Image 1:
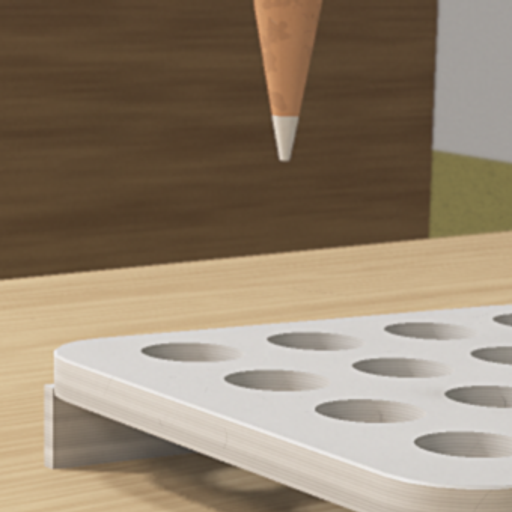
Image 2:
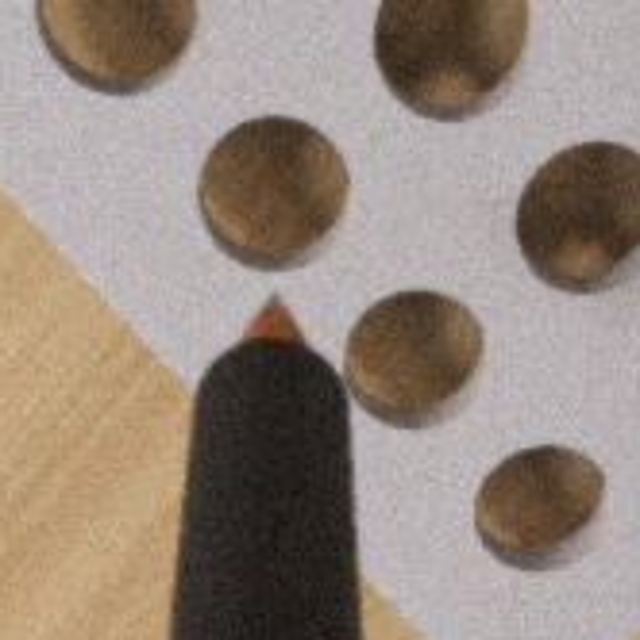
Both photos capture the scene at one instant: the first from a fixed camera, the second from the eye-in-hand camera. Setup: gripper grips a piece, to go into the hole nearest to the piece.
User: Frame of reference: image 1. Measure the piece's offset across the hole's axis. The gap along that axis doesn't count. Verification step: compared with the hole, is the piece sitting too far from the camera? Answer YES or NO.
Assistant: YES

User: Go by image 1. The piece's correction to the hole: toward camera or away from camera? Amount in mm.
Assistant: Toward camera, 1.2 mm.
